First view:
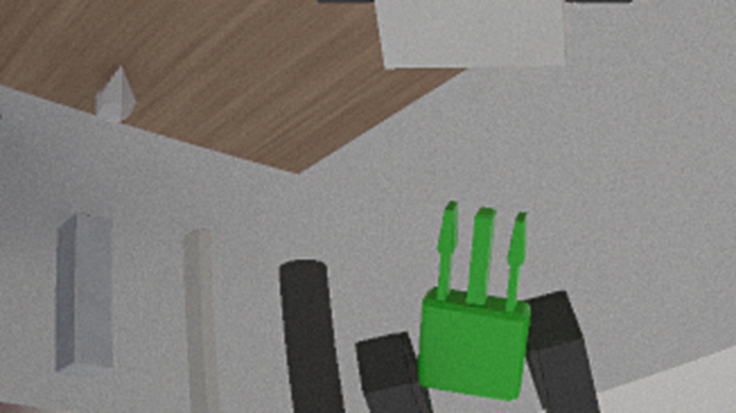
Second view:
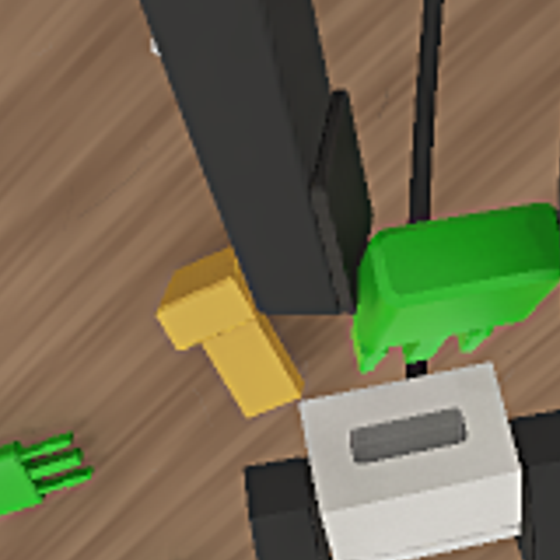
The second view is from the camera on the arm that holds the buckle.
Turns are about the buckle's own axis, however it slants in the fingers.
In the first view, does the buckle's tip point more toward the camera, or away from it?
Toward

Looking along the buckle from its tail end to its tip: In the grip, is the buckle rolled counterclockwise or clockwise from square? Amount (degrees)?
Counterclockwise, 17.4°

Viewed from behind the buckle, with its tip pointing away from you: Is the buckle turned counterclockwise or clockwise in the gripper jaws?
Counterclockwise

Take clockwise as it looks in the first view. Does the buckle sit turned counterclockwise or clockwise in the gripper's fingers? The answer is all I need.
Clockwise

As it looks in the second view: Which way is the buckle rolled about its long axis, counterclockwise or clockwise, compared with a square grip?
Counterclockwise
